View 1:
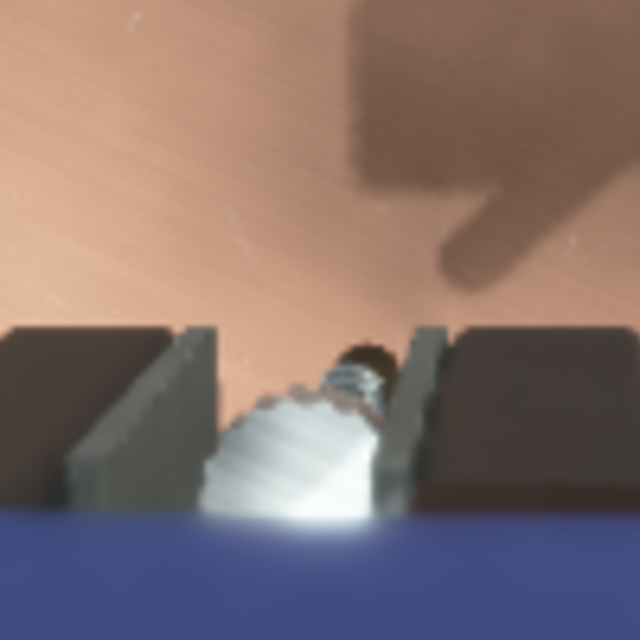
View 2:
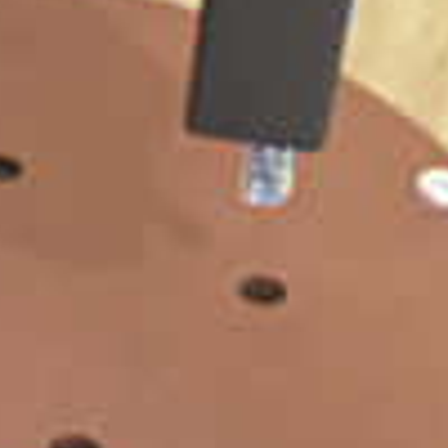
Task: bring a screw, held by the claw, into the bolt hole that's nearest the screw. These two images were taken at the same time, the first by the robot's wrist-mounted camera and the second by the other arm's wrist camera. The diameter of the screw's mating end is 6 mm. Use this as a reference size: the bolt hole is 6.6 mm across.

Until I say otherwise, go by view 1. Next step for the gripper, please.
Move the screw 2.0 mm toward the bottom of the picture. Then slide it straight in.
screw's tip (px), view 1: [349, 397]
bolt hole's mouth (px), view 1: [367, 379]
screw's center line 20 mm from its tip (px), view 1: [322, 462]
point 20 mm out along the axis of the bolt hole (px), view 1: [344, 436]
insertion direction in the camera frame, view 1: [0.00, -0.19, 0.98]
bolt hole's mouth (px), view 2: [262, 290]
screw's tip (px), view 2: [264, 193]
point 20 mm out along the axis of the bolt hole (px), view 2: [285, 164]
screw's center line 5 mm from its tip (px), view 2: [270, 161]
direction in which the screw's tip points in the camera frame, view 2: [-0.03, 0.72, 0.69]
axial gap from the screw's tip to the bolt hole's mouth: 15.2 mm
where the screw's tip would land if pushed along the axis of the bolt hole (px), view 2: [246, 288]
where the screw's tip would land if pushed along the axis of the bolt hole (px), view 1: [366, 357]
